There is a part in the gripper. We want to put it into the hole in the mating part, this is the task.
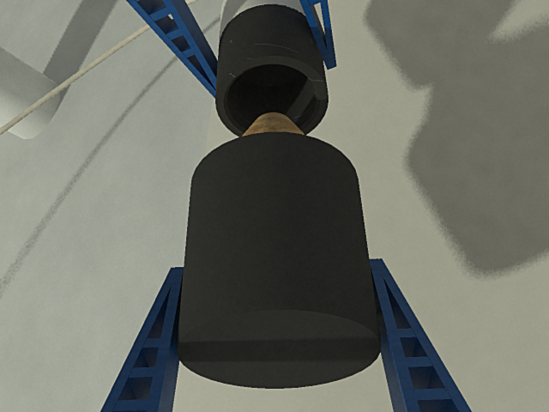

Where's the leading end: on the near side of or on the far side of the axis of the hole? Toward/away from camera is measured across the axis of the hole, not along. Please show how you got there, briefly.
Leading end at x=273, y=127, hole at x=272, y=104
Gap along the axis ≈ 4.6 mm
Pushed straight in, it lands at x=272, y=117
Its miss has a component of 13.6 px to the far side
Scale that way ≈ 2.38 px/mm
Offset = 13.6 / 2.38 = 5.7 mm
Answer: Far side

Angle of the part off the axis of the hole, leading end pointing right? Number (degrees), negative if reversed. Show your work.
Leading end at x=273, y=127
50 mm back along its center line: x=276, y=259
If it were straight, that would be at x=278, y=257
The difference has a component of 2.4 px left
At about 3.82 px/mm, that's 2.4 / 3.82 = 0.6 mm
Its back end leans asin(0.6 / 50) = 1° that way, so its leading end points right
Answer: +1

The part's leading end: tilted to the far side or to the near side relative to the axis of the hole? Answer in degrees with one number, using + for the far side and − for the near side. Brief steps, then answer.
Leading end at x=273, y=127
50 mm back along its center line: x=276, y=259
If it were straight, that would be at x=278, y=257
The difference has a component of 1.5 px to the far side
At about 2.08 px/mm, that's 1.5 / 2.08 = 0.7 mm
Its back end leans asin(0.7 / 50) = 1° that way, so its leading end points to the near side
Answer: -1
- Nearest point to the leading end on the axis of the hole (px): x=272, y=113
